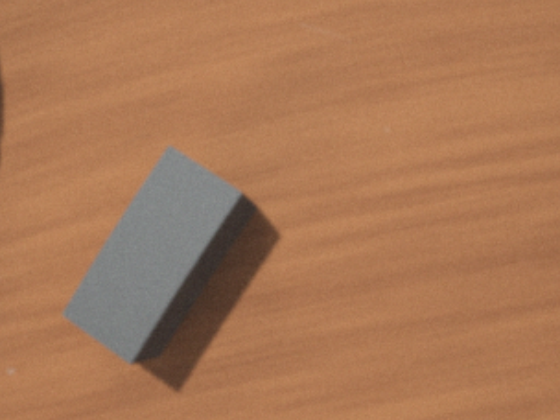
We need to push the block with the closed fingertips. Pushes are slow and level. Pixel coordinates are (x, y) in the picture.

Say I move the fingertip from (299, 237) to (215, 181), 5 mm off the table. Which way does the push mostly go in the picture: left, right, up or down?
left

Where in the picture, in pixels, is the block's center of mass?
(163, 257)

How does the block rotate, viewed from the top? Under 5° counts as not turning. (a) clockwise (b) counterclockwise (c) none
b
